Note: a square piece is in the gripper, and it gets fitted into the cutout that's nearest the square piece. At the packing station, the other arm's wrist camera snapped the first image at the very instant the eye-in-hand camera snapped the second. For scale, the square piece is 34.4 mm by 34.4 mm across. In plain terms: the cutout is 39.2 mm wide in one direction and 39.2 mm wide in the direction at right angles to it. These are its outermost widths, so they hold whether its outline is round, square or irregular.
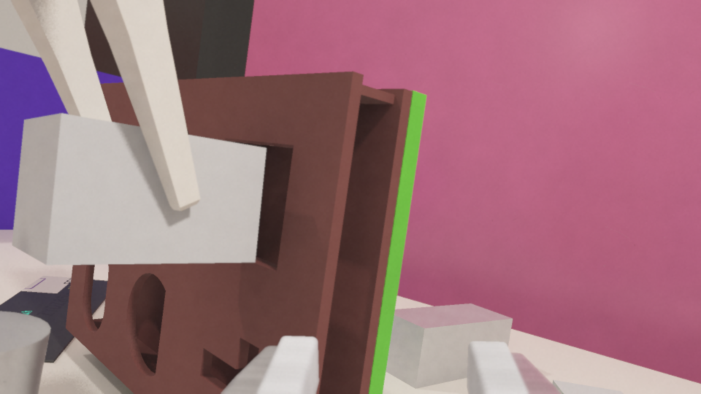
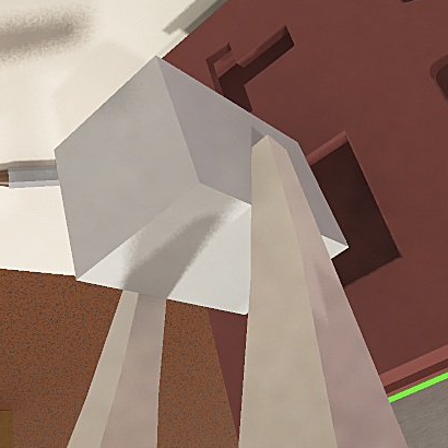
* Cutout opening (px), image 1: (248, 200)
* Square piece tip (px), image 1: (230, 201)
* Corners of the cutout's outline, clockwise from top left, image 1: (225, 140), (291, 147), (275, 268), (212, 244)
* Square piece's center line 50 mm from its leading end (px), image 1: (59, 187)
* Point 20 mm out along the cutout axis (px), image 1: (196, 196)
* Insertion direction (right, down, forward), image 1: [0.70, 0.06, 0.72]
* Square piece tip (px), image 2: (271, 226)
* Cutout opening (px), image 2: (311, 225)
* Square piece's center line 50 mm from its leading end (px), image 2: (137, 172)
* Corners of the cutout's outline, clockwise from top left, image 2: (242, 202), (344, 133), (399, 255), (278, 321)
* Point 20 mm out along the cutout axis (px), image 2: (269, 208)
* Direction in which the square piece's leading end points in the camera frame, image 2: [0.61, 0.32, 0.73]
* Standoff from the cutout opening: 11 mm
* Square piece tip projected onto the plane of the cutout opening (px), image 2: (294, 235)
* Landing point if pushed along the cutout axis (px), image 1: (258, 203)

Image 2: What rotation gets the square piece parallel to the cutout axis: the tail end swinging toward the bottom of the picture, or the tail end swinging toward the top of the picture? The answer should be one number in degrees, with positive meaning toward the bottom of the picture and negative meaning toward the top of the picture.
0.8

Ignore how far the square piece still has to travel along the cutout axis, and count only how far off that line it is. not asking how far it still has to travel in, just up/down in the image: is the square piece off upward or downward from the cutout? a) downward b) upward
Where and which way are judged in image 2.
a

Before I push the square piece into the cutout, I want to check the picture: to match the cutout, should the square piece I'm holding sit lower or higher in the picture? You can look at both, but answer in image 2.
higher

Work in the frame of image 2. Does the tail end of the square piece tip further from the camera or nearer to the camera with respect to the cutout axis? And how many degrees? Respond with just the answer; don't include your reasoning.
Nearer, 1.4°

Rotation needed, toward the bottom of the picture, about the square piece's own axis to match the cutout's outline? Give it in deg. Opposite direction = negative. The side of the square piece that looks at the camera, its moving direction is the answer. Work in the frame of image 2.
4.0

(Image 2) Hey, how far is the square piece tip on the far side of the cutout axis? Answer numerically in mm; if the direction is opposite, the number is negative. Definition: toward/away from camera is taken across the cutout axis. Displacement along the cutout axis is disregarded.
4

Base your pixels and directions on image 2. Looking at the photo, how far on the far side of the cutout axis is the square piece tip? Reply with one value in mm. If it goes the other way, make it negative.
4
